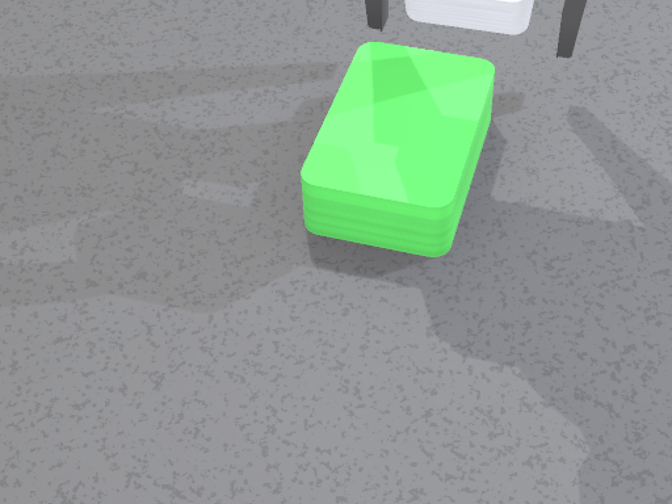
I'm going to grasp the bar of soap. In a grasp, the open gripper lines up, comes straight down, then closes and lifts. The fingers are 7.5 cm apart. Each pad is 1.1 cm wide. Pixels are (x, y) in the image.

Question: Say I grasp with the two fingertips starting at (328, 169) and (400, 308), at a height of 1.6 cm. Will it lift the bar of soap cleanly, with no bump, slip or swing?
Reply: No
